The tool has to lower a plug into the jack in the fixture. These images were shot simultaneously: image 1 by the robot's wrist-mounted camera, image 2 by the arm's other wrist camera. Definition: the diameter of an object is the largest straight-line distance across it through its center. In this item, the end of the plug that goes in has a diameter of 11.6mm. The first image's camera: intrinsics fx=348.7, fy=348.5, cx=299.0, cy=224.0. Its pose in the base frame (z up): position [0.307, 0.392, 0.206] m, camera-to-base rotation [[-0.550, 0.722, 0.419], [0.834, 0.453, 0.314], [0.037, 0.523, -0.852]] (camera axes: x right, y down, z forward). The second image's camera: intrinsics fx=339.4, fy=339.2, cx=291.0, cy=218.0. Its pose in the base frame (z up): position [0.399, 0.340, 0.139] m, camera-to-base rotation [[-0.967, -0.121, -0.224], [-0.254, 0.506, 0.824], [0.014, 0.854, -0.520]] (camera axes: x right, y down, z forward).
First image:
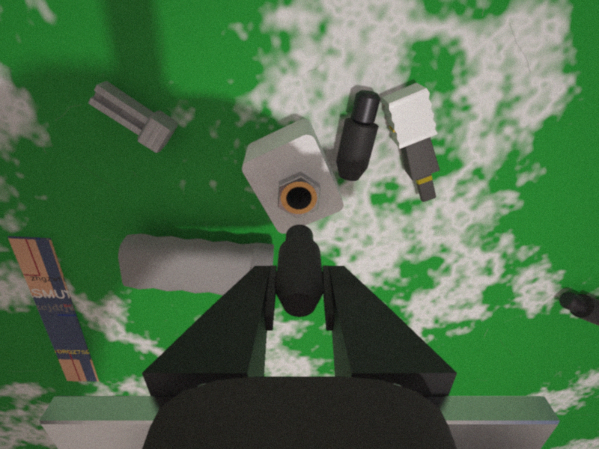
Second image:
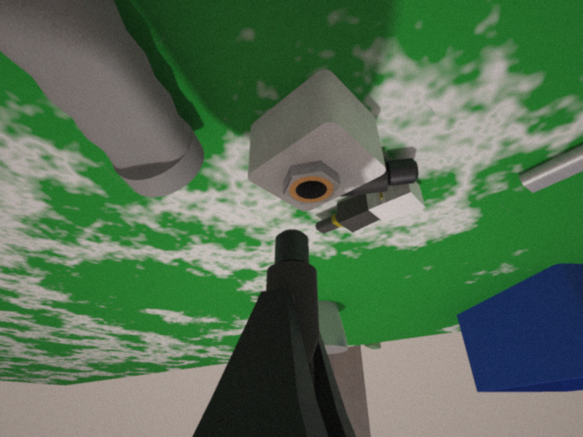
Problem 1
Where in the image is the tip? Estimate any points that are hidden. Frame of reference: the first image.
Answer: (299, 233)
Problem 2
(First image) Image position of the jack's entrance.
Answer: (298, 198)
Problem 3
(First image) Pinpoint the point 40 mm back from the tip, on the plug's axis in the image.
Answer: (299, 301)
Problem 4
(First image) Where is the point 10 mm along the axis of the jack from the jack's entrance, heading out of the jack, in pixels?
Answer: (299, 208)
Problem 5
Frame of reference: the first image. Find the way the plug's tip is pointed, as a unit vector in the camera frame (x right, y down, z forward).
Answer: [0.00, -0.53, 0.85]
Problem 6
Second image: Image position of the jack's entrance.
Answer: (311, 190)
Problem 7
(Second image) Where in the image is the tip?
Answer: (291, 235)
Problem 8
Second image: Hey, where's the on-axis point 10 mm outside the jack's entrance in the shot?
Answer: (312, 212)
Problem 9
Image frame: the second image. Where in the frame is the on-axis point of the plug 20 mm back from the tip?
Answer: (291, 289)
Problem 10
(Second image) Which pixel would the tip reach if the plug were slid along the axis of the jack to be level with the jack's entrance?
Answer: (291, 193)
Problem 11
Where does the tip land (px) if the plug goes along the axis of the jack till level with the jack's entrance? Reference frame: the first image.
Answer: (298, 213)
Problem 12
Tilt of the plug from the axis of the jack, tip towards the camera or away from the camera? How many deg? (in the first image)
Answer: 0°
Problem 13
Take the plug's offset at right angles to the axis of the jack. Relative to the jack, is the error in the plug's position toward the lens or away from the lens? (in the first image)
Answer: Away from the lens
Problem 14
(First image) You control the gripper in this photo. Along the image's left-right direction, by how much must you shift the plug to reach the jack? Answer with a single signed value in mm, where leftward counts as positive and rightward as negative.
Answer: -0.9 mm
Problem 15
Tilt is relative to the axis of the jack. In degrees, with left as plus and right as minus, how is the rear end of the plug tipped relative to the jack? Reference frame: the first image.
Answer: +2°
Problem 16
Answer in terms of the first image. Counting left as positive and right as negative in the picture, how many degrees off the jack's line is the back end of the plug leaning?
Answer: 2°
